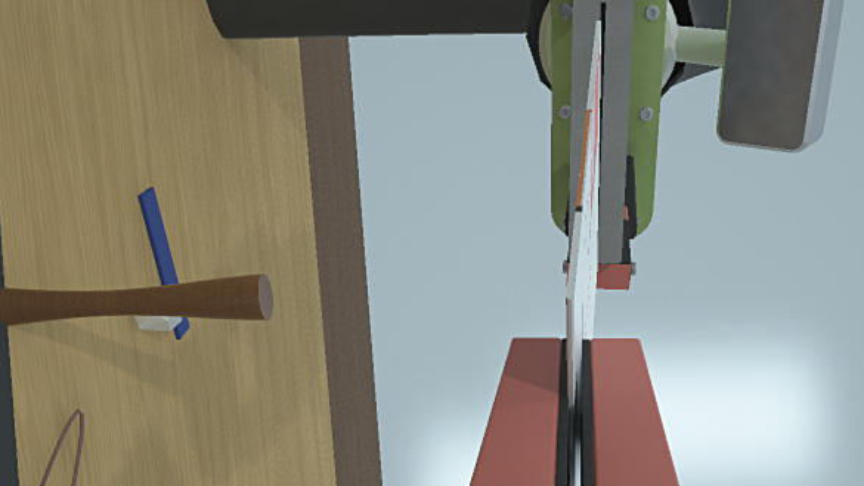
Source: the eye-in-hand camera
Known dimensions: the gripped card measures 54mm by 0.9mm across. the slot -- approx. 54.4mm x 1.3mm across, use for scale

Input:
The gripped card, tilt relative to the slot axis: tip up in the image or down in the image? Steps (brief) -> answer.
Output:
Tip at x=596, y=158
50 mm back along its center line: x=584, y=304
If it were straight, that would be at x=591, y=228
The difference has a component of 79.2 px down in the image
At about 6.13 px/mm, that's 79.2 / 6.13 = 12.9 mm
Its tail end leans asin(12.9 / 50) = 15° that way, so its tip points up in the image
Final answer: Up
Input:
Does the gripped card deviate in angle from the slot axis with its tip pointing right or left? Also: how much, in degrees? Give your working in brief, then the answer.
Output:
Tip at x=596, y=158
50 mm back along its center line: x=584, y=304
If it were straight, that would be at x=591, y=228
The difference has a component of 5.6 px left
At about 6.38 px/mm, that's 5.6 / 6.38 = 0.9 mm
Its tail end leans asin(0.9 / 50) = 1° that way, so its tip points right
Final answer: 1° right
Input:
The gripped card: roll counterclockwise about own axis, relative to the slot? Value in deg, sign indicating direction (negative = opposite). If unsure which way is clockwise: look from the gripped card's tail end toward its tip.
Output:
+1
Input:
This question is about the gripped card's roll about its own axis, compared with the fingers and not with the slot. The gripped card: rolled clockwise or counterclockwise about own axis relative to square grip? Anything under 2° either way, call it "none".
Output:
none
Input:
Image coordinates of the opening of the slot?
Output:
x=599, y=128
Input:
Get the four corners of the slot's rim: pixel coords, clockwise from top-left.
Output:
x=600, y=7, x=606, y=7, x=598, y=235, x=593, y=235
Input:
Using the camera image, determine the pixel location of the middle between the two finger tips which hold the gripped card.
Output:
x=575, y=391
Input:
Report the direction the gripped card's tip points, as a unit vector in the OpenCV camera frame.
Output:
[0.06, -0.69, 0.72]
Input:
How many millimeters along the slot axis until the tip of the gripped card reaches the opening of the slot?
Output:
Unclear when looking along the axis: roughly 23 to 45 mm. A side view would help.
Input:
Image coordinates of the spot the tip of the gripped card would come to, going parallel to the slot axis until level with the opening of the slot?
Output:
x=599, y=128
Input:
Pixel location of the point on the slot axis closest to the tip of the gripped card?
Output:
x=596, y=158
